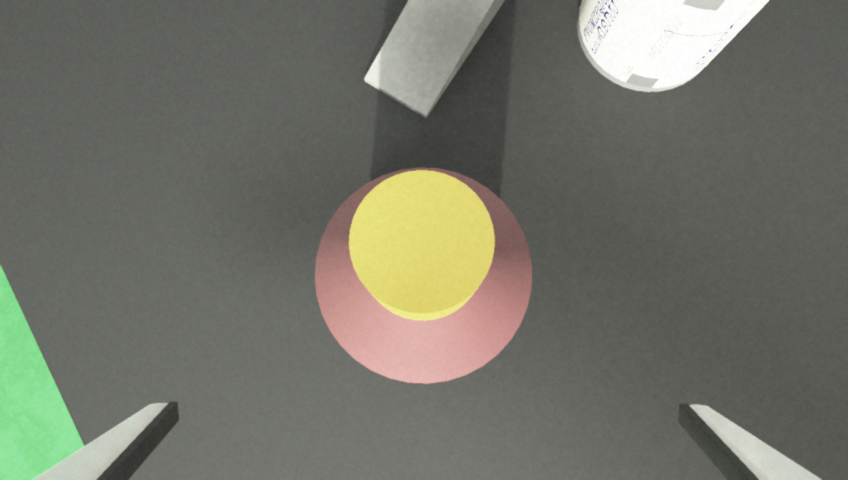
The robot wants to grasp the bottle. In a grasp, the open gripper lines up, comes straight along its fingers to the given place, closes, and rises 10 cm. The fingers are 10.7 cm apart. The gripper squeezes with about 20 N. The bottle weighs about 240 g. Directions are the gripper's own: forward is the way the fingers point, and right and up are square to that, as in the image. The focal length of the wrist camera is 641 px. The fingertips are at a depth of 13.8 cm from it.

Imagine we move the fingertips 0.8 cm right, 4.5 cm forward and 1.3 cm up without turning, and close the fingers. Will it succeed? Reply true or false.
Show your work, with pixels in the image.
Open fingertips: (264, 297) and (646, 298)
Their height above the table: 10.3 cm
Way in: clear.
The fingers overlap it by 3.2 cm from their tips.
Width at the pads: 5.6 cm
Once gripped, the pads press on it about 10° from head-on.
Weight: about 240 g
Center of mass: (424, 289)
The pads can hold that.
Answer: true

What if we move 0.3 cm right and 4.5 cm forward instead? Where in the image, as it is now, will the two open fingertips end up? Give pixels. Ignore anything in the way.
(249, 341) and (626, 342)
